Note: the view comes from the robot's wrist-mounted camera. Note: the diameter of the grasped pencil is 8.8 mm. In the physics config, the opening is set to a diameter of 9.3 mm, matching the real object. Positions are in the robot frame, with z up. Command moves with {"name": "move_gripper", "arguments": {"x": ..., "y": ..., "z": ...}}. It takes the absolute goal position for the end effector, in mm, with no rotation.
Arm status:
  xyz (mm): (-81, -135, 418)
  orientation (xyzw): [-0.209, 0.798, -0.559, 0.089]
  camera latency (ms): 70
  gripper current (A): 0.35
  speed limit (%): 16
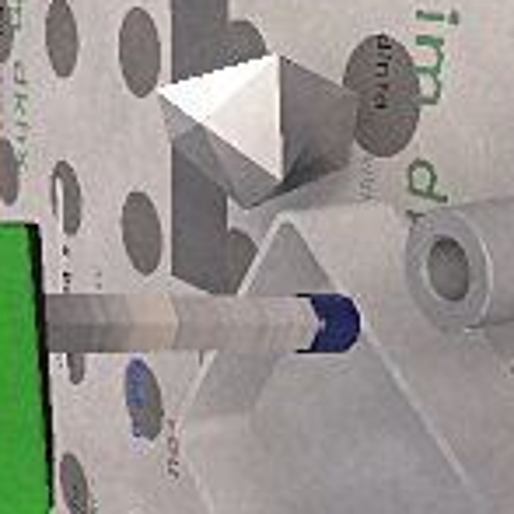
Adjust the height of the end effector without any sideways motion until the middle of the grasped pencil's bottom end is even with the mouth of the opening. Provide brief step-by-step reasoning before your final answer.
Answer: Now at (-81, -135, 418)
Move by (0, 0, -13)
x: -81 + 0 = -81
y: -135 + 0 = -135
z: 418 - 13 = 405
=> {"name": "move_gripper", "arguments": {"x": -81, "y": -135, "z": 405}}
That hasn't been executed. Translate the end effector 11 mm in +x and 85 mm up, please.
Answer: {"name": "move_gripper", "arguments": {"x": -70, "y": -135, "z": 503}}
